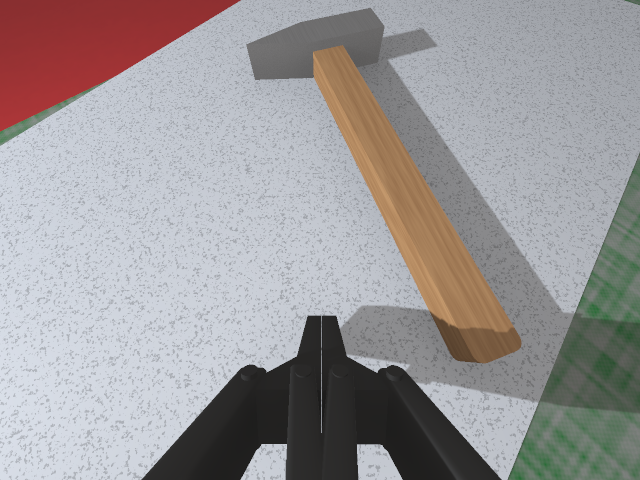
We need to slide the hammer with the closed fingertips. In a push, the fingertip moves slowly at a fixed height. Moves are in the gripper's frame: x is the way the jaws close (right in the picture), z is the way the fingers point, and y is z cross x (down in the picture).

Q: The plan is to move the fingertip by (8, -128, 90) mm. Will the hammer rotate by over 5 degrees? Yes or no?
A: Yes

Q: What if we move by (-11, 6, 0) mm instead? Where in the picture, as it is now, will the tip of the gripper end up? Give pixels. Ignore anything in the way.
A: (296, 347)

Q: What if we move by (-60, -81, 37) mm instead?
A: (203, 148)
